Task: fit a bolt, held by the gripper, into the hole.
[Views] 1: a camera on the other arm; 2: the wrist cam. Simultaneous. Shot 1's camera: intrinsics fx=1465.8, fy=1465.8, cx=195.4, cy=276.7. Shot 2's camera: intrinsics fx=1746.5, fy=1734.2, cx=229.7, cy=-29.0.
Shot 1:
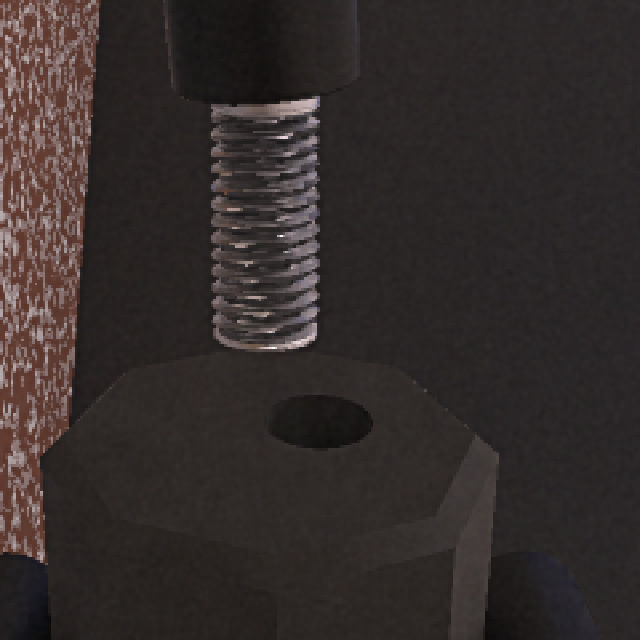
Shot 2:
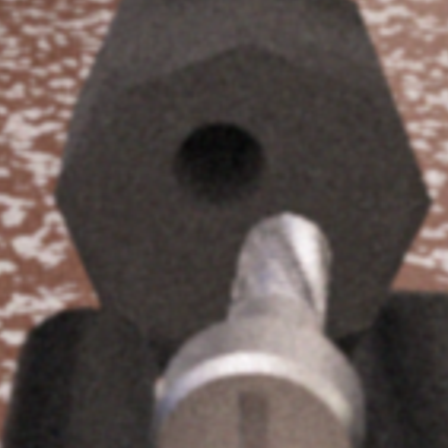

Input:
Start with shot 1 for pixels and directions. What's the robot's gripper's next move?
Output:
Tilt the bolt's tail end 6.3 deg to the near side, pivoting on its tip. Shift the bolt 4.2 mm right and 6.1 mm to the far side. Then slide it straight in.

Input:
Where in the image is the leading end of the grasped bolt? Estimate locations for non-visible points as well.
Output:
(265, 335)

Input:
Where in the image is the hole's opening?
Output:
(318, 420)

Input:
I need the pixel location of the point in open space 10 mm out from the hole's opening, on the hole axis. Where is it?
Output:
(320, 309)

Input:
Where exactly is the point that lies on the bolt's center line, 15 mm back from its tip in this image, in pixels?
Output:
(264, 138)

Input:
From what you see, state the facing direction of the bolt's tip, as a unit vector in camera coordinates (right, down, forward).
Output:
[0.02, 0.95, 0.30]

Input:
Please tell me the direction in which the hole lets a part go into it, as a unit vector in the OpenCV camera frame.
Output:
[0.01, 0.91, 0.41]

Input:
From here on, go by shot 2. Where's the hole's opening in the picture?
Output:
(220, 166)

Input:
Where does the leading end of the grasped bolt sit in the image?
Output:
(286, 254)

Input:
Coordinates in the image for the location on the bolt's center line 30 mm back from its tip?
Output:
(261, 413)

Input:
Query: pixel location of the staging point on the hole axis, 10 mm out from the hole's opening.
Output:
(221, 203)

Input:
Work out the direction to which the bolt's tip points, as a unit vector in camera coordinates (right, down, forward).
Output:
[0.09, -0.23, 0.97]

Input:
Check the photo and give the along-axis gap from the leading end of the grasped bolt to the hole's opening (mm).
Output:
10.6 mm

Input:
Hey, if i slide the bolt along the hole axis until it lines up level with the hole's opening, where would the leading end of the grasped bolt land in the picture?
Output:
(280, 211)

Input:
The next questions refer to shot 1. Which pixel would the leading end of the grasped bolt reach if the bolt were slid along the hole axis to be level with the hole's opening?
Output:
(264, 458)

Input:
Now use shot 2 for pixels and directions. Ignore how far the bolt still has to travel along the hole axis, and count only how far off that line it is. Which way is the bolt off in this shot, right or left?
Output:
It's off to the right.

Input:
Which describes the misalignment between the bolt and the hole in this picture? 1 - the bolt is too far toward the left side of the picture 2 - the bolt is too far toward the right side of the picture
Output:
2
